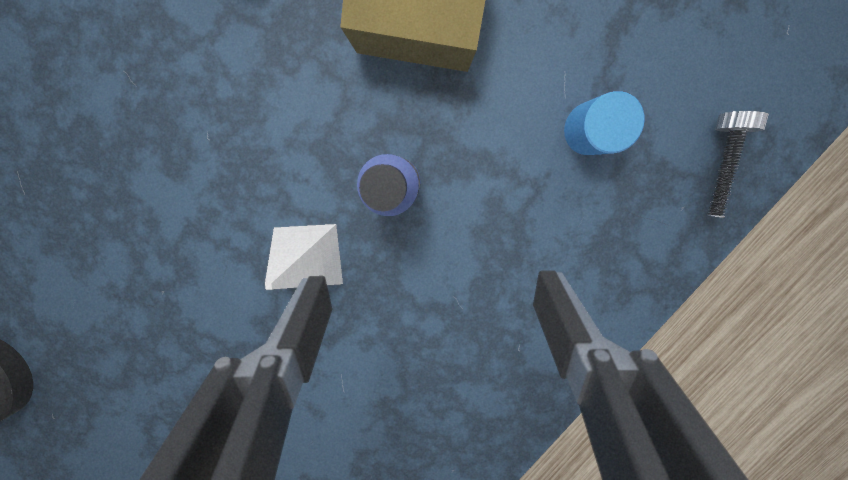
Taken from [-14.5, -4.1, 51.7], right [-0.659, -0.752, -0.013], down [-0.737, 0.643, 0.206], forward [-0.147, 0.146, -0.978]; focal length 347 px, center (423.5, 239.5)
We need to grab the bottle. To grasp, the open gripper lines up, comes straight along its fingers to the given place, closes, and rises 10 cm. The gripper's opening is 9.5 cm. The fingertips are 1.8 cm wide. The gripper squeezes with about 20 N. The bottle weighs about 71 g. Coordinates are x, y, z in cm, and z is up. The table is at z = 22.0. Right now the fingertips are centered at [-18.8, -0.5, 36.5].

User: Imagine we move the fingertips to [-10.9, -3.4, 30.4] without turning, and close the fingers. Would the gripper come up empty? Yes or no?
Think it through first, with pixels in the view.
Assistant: Open fingertips: [299, 130] and [460, 125]
Their height above the table: 8.4 cm
Way in: clear.
Between the pads: nothing. They close 0.9 cm to the side of it.
Answer: Yes

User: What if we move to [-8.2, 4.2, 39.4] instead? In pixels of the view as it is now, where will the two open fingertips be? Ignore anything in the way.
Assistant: [1, 191] and [266, 183]

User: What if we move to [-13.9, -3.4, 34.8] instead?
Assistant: [309, 168] and [509, 163]

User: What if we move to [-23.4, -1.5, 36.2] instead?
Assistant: [410, 343] and [607, 340]

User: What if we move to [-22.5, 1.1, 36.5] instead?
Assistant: [357, 367] and [554, 363]
